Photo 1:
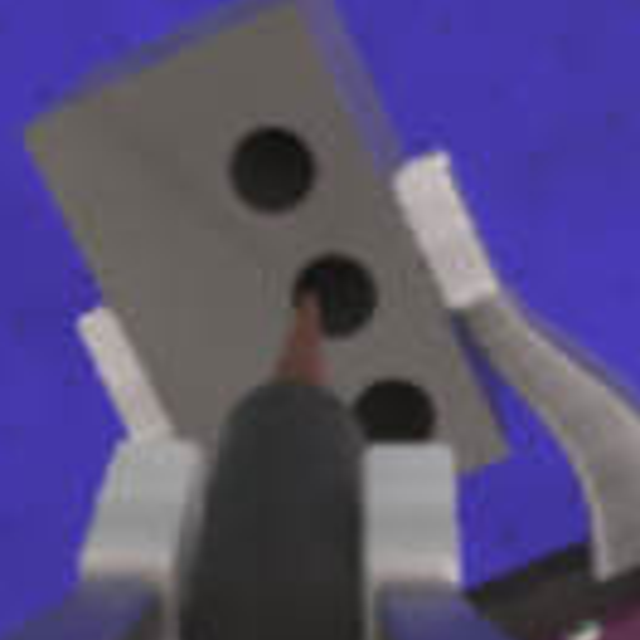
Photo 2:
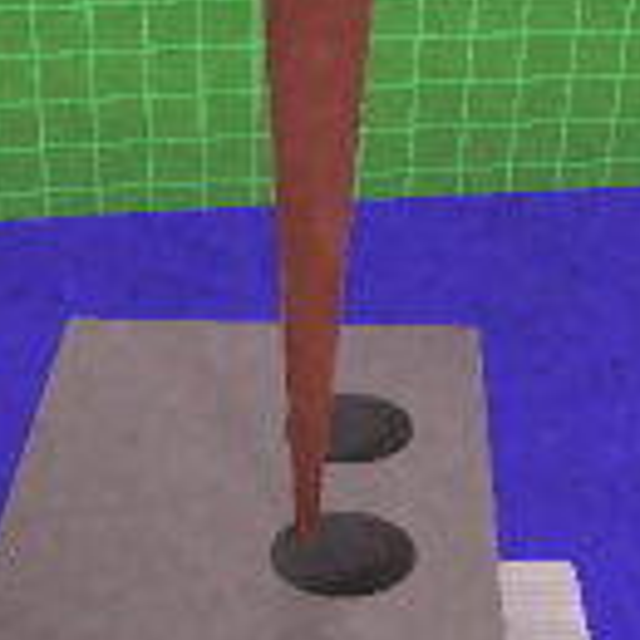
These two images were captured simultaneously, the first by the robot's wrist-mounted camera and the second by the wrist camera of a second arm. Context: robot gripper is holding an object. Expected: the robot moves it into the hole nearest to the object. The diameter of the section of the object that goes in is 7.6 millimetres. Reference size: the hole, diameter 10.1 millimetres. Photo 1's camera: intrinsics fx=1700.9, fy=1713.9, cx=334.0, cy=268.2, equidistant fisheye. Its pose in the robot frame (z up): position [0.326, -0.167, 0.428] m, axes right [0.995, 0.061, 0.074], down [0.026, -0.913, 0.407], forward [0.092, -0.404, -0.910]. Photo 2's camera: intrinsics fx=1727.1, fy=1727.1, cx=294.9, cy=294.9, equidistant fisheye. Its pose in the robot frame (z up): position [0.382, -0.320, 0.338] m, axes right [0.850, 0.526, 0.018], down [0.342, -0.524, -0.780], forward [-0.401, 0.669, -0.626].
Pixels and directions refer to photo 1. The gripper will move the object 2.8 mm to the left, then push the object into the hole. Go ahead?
Not yet. That move goes the wrong way. Move the object 2.8 mm to the right. Then push it straight in.
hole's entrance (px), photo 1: [333, 296]
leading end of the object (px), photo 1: [308, 298]
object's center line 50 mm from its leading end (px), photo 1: [290, 458]
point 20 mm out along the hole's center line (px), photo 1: [326, 350]
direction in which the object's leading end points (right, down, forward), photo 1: [0.02, -0.26, 0.97]
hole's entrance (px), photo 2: [343, 553]
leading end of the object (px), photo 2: [306, 531]
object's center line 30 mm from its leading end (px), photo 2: [315, 124]
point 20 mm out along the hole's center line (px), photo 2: [346, 293]
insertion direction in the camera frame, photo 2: [0.00, 0.89, 0.46]
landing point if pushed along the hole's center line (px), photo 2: [306, 542]
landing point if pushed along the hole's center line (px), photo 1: [309, 296]
